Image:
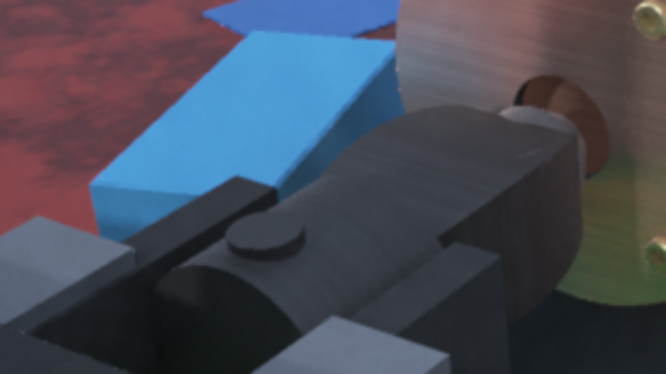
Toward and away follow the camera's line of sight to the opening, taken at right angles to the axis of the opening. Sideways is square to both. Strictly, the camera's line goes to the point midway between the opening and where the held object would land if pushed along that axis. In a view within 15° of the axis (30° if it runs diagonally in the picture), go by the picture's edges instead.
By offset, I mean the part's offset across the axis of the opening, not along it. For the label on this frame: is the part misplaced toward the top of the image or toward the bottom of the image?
Bottom

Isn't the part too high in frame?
No

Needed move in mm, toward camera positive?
2 mm
